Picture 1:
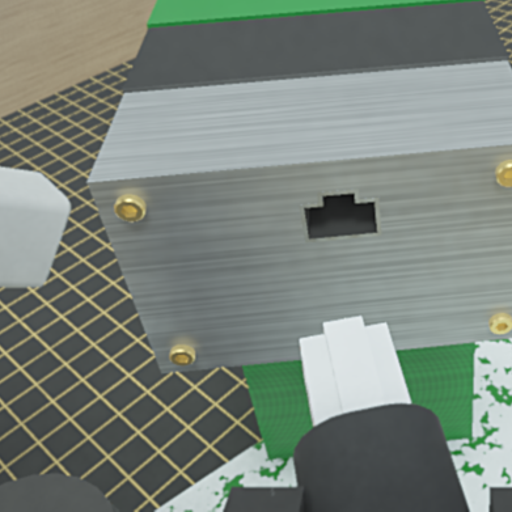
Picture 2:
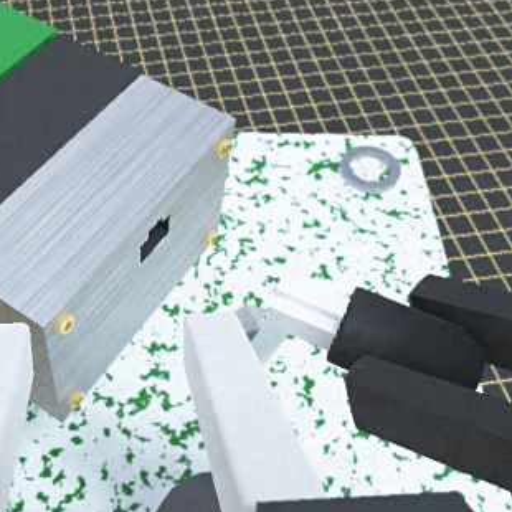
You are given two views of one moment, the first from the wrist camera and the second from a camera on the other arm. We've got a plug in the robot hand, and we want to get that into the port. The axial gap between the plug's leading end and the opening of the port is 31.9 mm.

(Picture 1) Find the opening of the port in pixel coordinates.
(341, 220)

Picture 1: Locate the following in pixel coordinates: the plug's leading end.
(344, 345)

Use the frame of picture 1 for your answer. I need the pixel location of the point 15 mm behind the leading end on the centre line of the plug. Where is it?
(367, 441)

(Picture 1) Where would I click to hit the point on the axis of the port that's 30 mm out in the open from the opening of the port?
(347, 355)

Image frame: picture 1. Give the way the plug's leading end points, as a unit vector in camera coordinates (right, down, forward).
[-0.24, -0.61, 0.76]

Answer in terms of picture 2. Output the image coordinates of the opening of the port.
(155, 239)

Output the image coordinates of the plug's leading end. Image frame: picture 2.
(274, 295)

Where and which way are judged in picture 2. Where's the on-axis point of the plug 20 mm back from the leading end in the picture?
(363, 332)

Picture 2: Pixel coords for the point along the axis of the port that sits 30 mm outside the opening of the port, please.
(264, 301)

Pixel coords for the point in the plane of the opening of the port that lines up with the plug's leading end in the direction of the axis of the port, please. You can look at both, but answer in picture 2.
(155, 228)

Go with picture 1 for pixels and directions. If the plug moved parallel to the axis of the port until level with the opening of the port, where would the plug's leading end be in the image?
(338, 201)

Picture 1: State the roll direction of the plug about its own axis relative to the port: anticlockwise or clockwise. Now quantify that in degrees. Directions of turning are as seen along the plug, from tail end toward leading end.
3° clockwise

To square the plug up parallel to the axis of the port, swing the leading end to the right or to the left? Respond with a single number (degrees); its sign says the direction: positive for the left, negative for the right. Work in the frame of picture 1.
-9

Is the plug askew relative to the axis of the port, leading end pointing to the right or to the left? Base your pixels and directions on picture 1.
Left

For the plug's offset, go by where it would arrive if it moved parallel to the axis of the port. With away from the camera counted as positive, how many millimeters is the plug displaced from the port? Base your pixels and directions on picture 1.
-4.3 mm

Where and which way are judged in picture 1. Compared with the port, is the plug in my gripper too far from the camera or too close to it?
It's too close to the camera.

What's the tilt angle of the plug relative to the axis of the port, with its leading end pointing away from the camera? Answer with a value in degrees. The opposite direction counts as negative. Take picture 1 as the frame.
-1

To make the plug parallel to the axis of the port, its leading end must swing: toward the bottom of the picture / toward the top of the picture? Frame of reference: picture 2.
Up

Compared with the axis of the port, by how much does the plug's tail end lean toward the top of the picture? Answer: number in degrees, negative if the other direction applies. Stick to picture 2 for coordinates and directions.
+7
